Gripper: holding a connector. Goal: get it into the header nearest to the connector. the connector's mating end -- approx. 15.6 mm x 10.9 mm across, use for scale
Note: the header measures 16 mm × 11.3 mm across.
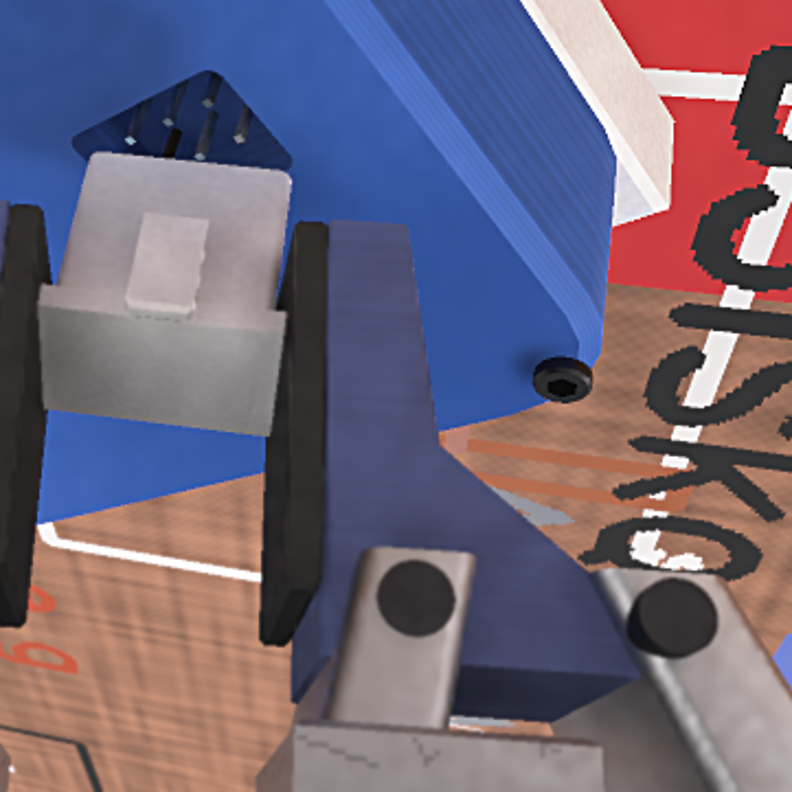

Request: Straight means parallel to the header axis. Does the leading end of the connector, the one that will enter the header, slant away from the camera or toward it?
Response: away

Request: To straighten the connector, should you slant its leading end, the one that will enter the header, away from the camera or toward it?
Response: toward

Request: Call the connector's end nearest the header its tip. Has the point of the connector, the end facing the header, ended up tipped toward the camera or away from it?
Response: Away from it

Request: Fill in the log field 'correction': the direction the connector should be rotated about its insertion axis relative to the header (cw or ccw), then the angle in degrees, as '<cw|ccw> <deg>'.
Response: ccw 40

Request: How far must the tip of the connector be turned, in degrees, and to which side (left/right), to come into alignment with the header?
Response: 5 degrees, right

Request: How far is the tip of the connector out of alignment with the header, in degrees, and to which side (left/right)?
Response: 5 degrees, left

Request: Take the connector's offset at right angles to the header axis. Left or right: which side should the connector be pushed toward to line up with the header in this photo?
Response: left

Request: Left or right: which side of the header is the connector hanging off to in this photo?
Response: right
